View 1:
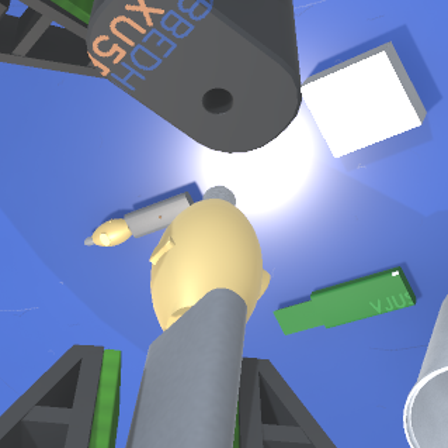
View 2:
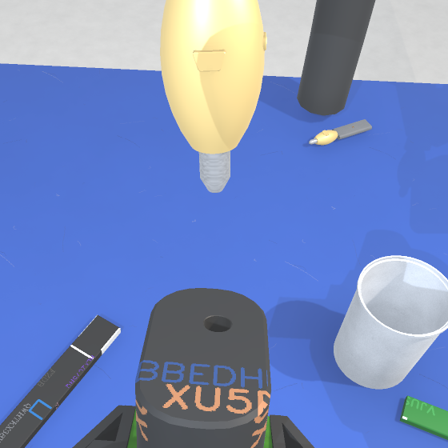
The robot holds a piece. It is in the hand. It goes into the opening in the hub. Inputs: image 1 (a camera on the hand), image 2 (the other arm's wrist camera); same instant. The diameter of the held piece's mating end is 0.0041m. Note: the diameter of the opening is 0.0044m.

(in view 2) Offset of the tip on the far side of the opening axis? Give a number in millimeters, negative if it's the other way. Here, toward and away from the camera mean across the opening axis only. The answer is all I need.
-0.4

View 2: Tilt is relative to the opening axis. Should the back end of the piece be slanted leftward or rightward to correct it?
It should be slanted rightward.

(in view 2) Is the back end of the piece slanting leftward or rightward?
It slants leftward.

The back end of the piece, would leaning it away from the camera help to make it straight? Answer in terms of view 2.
Yes
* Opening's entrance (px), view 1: (217, 101)
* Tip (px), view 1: (220, 192)
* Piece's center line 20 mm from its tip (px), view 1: (204, 284)
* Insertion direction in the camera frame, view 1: [0.07, -0.57, 0.82]
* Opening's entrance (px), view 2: (217, 323)
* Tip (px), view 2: (215, 188)
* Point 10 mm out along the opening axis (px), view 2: (221, 268)
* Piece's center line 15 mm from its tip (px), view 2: (212, 80)
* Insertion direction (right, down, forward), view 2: [-0.02, 0.85, 0.53]
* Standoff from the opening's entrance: 22.9 mm
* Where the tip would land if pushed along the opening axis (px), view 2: (207, 324)
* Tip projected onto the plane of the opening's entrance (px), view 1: (222, 93)
